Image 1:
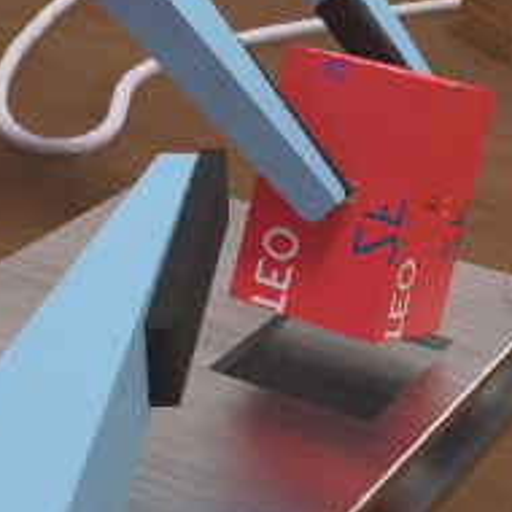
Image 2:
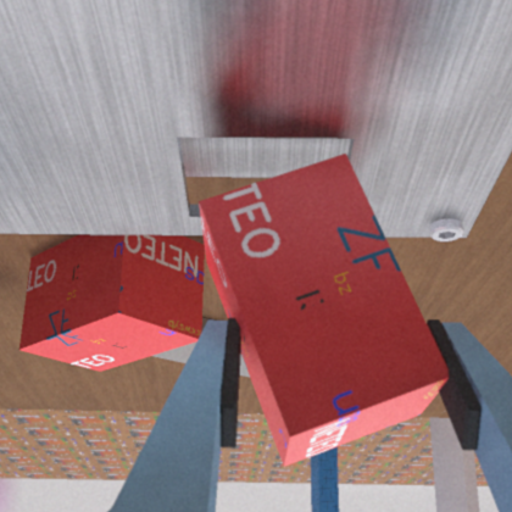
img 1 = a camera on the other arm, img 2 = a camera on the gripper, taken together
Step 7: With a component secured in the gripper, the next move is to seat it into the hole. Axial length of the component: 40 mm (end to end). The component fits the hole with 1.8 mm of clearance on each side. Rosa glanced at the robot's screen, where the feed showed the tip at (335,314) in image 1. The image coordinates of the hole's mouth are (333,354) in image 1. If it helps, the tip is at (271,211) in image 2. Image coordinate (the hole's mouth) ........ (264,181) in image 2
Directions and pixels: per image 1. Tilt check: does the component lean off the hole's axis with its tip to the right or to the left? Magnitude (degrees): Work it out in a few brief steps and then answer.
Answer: Tip at (335,314)
30 mm back along its center line: (380,127)
If it were straight, that would be at (344,136)
The difference has a component of 36.6 px to the right
At about 6.52 px/mm, that's 36.6 / 6.52 = 5.6 mm
Its rear end leans asin(5.6 / 30) = 11° that way, so its tip points to the left
So: left, 11 degrees
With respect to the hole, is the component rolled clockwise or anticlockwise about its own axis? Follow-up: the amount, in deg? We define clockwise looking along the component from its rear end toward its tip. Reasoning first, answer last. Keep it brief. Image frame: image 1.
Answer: Across its tip, its midline runs from (267,292) to (406,337)
Matched to the hole, that would run from (267,292) to (406,337)
So it's rolled about 0°
So: 0 degrees
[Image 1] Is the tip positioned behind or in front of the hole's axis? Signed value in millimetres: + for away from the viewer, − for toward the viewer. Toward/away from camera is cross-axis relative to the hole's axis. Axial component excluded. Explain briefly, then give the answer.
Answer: Image 1: tip at (335,314), hole at (333,354)
Image 2: tip at (271,211), hole at (264,181)
Let g be the gap along the axis, d the offset away from image 1's camera, and s the offset to the right in image 1
s ≈ 0.0 mm
In image 1 it looks 6.1 mm out along the axis: 0.87 g + 0.49 d = 6.1
In image 2 it looks 1.2 mm across the axis (right is positive): 0.88 d + 0.47 s = 1.2
Solving: g = 6.2 mm, d = 1.4 mm
So: 1.4
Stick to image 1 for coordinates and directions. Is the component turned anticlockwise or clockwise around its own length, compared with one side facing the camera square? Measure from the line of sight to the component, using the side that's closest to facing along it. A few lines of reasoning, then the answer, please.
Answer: Across its tip, its midline runs from (267,292) to (406,337)
Square to the camera, that would run from (257,295) to (413,332)
So it's rolled about 24° clockwise
So: clockwise
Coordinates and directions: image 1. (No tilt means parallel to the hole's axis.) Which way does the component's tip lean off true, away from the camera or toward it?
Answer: Toward
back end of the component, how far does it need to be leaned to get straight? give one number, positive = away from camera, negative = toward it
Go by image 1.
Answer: -18°
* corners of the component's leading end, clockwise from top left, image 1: (227,296), (303,288), (438,331), (372,343)
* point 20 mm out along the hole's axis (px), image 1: (339,238)
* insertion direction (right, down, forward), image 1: [-0.06, 0.95, 0.32]
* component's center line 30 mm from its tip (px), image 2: (338,369)
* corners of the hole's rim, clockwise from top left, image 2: (176,137), (354,138), (338,218), (189,217)
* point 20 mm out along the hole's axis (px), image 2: (264,286)
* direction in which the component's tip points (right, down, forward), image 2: [-0.35, -0.86, 0.36]
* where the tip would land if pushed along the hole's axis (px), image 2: (271,179)
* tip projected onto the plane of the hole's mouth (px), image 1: (334,349)
